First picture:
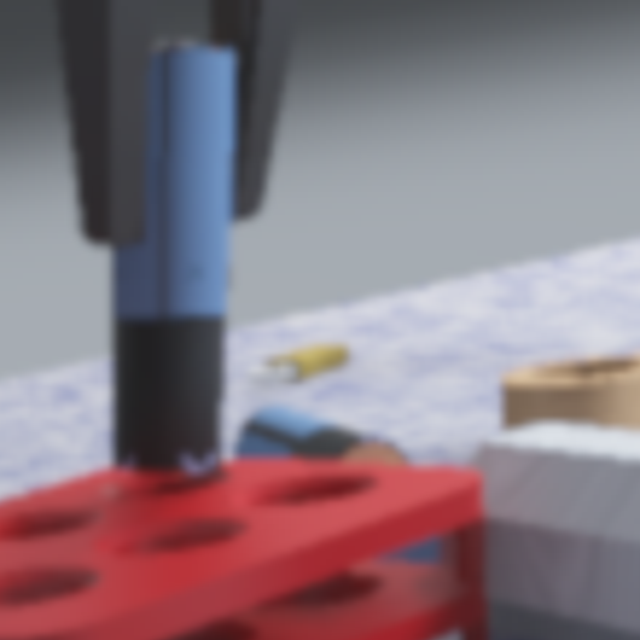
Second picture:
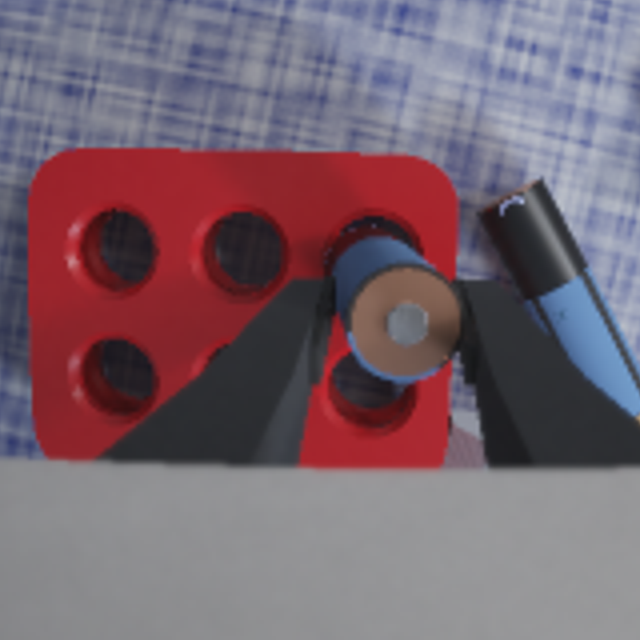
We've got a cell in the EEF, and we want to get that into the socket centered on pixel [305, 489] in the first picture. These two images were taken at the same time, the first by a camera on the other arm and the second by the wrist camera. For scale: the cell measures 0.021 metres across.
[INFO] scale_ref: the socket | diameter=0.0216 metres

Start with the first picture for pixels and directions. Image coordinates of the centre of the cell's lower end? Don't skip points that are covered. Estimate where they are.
(166, 468)
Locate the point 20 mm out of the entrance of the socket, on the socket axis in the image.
(298, 371)
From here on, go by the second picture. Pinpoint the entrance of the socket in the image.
(368, 390)
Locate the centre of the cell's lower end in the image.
(366, 268)
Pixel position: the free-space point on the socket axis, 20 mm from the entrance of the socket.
(366, 410)
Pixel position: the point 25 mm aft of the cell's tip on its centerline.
(377, 283)
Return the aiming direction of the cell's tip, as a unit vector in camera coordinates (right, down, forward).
[-0.13, -0.19, 0.97]
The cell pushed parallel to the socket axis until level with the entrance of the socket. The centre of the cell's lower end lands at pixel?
(367, 267)
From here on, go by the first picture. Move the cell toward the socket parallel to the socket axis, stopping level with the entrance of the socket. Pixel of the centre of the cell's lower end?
(167, 484)
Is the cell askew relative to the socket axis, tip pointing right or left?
Left
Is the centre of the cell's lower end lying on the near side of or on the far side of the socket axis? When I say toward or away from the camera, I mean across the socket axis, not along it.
Far side
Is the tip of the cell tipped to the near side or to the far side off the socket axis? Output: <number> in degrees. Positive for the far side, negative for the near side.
-4
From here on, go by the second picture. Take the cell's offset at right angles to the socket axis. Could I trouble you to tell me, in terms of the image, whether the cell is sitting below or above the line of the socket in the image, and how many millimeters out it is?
Above, 31.6 mm
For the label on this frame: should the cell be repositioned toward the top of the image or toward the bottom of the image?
Bottom
